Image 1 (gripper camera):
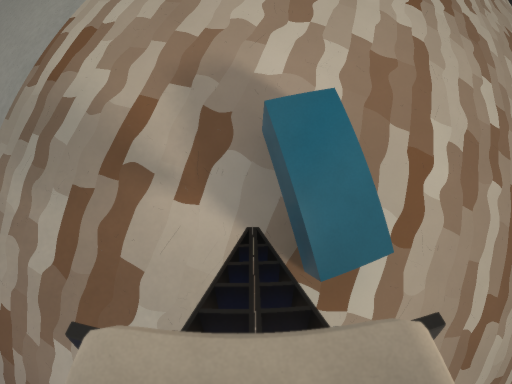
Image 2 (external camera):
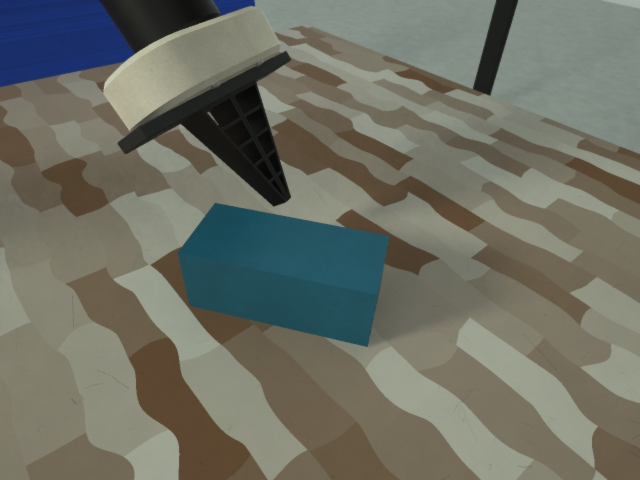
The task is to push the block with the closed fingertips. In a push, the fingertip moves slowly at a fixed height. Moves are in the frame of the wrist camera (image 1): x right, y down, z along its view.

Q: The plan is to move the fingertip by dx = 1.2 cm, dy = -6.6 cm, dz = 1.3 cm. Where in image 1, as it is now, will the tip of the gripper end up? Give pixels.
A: [275, 107]

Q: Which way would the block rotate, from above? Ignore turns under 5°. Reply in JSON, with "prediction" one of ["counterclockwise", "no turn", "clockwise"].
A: {"prediction": "clockwise"}
